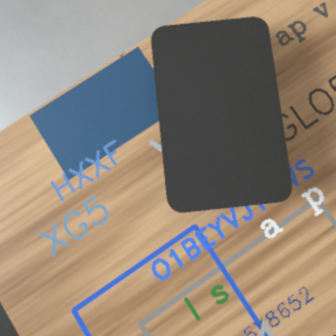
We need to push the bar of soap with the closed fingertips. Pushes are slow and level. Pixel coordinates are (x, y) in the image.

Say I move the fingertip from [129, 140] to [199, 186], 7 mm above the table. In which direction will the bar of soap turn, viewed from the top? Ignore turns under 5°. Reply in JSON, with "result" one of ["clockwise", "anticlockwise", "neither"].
{"result": "anticlockwise"}
